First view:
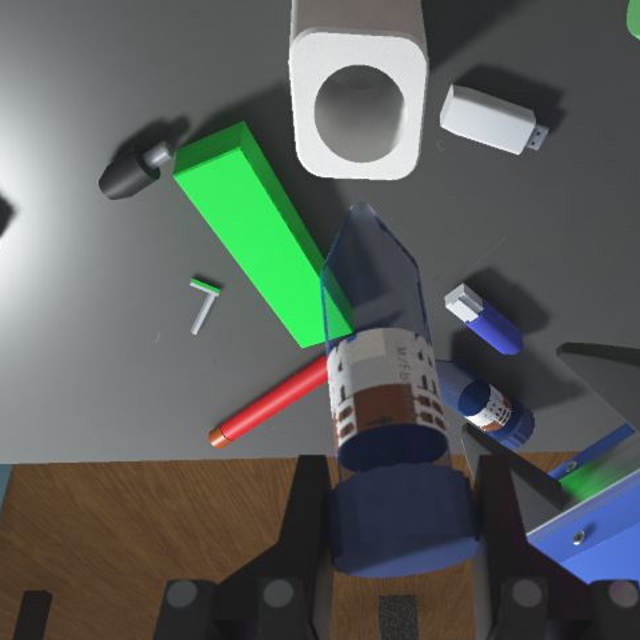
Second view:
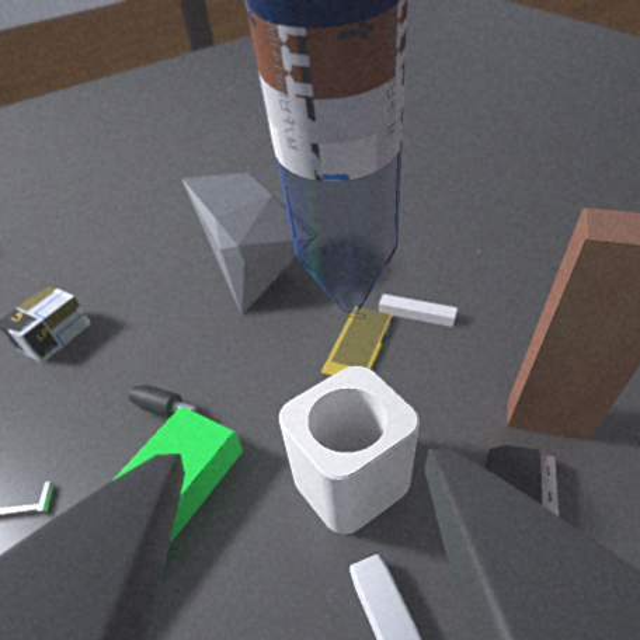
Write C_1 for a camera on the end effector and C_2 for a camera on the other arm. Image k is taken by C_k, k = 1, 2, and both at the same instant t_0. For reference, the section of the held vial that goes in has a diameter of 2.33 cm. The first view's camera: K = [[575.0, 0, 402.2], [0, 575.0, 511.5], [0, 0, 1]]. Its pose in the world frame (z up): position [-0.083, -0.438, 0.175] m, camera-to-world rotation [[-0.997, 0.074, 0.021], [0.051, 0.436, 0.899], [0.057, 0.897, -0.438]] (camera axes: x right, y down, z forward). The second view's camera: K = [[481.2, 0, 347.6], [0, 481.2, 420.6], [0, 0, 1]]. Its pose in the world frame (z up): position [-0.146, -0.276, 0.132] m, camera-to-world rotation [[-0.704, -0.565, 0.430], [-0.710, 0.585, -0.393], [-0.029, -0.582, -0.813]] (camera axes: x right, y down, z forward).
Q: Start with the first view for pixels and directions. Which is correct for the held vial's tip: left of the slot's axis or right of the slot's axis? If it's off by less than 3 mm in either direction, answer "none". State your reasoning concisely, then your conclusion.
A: Tip at (360, 212), slot at (360, 117)
Gap along the axis ≈ 46.1 mm
Pushed straight in, it lands at (356, 102)
Its miss has a component of 3.6 px left
Scale that way ≈ 3.54 px/mm
Offset = 3.6 / 3.54 = 1.0 mm
So: none

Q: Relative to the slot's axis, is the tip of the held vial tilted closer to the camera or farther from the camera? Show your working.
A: Tip at (360, 212)
50 mm back along its center line: (384, 387)
If it were straight, that would be at (366, 373)
The difference has a component of 15.4 px farther from the camera
At about 3.05 px/mm, that's 15.4 / 3.05 = 5.0 mm
Its rear end leans asin(5.0 / 50) = 6° that way, so its tip points closer to the camera
So: closer

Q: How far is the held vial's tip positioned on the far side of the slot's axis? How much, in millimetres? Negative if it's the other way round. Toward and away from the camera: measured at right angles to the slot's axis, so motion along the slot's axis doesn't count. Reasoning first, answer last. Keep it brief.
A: The first view: tip at (360, 212), slot at (360, 117)
The second view: tip at (350, 305), slot at (347, 419)
Let g be the gap along the axis, d the offset away from the first view's camera, and s the offset to the right in the first view
s ≈ -1.0 mm
In the first view it looks 19.2 mm out along the axis: 0.49 g + 0.87 d = 19.2
In the second view it looks 29.6 mm out along the axis: 0.59 g - 0.5 d - 0.64 s = 29.6
Solving: g = 45.9 mm, d = -3.8 mm
So: -3.8

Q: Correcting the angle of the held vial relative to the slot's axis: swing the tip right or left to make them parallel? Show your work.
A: Tip at (360, 212)
50 mm back along its center line: (384, 387)
If it were straight, that would be at (366, 373)
The difference has a component of 17.1 px right
At about 4.74 px/mm, that's 17.1 / 4.74 = 3.6 mm
Its rear end leans asin(3.6 / 50) = 4° that way, so its tip points left
So: right
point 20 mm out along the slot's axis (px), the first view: (362, 161)
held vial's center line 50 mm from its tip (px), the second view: (335, 103)
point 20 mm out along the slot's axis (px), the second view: (345, 380)
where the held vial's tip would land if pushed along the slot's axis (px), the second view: (354, 410)

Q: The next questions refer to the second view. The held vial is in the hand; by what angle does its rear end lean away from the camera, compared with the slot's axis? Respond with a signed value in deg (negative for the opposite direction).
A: -7

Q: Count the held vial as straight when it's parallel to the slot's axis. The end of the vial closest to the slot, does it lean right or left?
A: It leans right.

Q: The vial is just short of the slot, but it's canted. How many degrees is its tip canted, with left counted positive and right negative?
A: -2°
